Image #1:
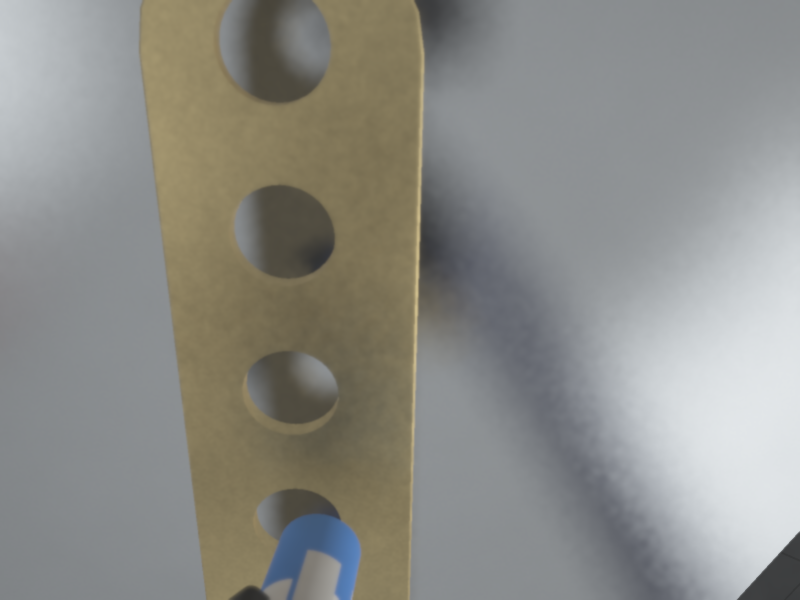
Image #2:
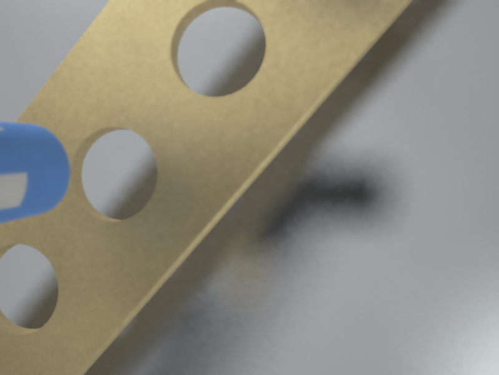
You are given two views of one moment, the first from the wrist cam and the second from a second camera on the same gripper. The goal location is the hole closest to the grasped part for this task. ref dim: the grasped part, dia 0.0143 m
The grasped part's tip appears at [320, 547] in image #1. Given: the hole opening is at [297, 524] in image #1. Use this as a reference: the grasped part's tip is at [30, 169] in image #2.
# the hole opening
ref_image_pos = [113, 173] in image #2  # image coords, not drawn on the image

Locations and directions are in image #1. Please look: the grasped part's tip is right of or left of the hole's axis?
right
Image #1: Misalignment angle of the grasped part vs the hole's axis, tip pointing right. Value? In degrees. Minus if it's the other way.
5
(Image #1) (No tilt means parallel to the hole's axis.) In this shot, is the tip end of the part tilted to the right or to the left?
It's tilted to the right.
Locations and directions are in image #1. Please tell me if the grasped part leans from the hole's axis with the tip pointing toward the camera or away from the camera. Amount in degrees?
away, 4 deg
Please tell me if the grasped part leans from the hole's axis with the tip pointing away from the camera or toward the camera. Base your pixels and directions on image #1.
away
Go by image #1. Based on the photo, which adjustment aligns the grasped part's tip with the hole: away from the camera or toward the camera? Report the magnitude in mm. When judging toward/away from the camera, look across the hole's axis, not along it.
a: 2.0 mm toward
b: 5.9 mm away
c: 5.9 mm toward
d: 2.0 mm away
b
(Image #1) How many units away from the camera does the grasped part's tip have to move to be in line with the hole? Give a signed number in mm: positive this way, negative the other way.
5.9
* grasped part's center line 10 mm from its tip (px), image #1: [308, 587]
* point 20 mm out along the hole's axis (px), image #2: [36, 167]
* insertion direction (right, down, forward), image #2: [0.19, 0.01, 0.98]
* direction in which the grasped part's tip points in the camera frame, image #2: [0.19, -0.10, 0.98]
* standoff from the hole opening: 11.6 mm
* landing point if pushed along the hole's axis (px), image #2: [74, 173]
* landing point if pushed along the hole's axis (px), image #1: [327, 504]
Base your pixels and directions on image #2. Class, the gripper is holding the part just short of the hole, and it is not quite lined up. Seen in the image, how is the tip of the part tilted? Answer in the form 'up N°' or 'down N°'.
up 6°
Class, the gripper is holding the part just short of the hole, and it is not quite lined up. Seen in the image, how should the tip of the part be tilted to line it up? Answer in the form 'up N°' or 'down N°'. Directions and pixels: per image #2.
down 6°
